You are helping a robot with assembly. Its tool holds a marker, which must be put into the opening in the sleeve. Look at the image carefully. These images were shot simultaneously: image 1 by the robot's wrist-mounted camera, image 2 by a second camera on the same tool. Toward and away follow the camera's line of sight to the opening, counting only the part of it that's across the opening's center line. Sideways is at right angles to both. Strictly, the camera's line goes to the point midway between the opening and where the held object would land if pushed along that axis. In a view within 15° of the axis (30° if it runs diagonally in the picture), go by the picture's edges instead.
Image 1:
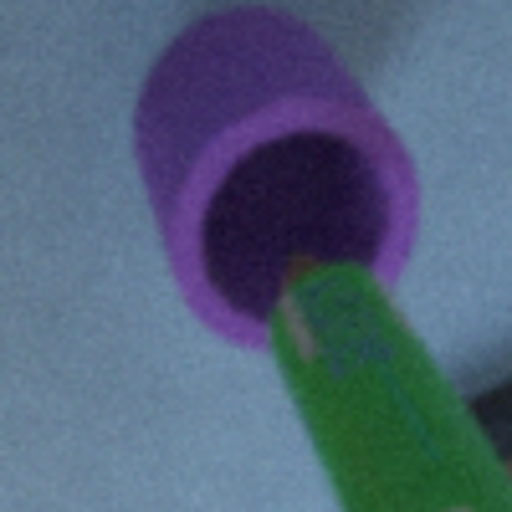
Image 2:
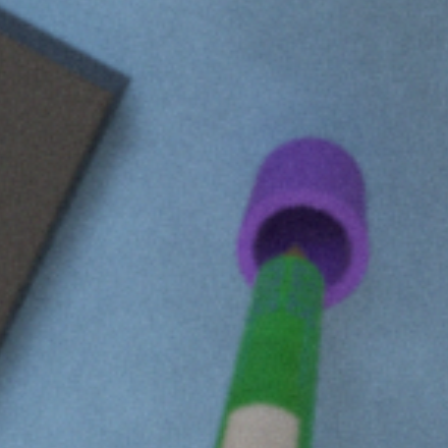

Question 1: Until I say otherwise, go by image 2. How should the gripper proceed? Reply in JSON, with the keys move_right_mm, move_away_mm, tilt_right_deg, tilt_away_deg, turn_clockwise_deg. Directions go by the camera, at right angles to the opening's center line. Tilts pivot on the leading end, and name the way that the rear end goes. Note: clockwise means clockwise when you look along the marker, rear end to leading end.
{"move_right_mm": 1.4, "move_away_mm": 1.8, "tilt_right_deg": 1, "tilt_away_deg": 0, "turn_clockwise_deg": 0}
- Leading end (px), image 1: (294, 257)
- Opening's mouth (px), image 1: (294, 231)
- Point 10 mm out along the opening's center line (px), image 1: (310, 262)
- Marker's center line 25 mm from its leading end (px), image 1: (340, 343)
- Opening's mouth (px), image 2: (301, 252)
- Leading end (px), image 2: (295, 247)
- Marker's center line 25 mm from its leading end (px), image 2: (287, 297)
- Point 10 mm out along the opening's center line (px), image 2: (299, 270)
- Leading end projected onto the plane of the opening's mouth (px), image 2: (296, 244)
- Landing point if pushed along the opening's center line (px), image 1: (291, 251)
